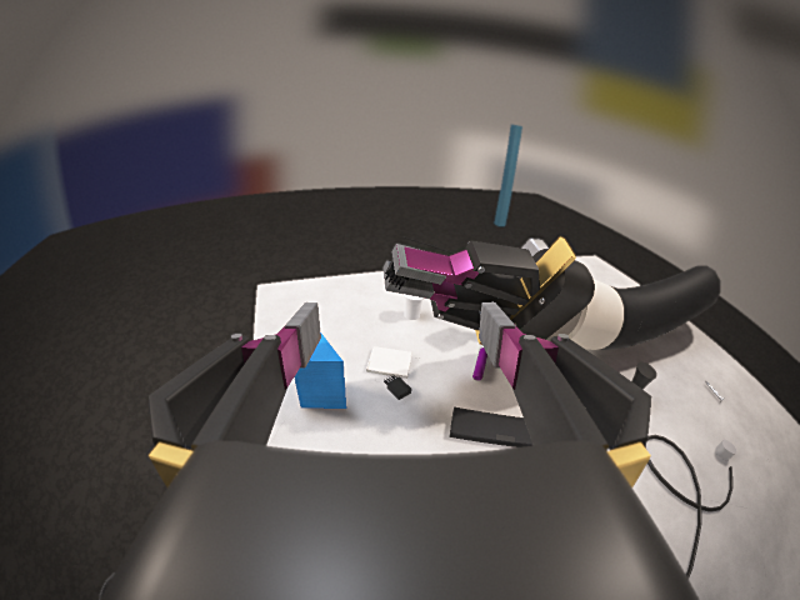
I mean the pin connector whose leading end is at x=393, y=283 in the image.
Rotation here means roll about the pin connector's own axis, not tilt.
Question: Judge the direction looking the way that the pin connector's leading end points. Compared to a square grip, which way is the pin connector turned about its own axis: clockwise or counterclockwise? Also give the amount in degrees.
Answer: Counterclockwise, 11°
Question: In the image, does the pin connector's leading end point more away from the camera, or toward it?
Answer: Toward
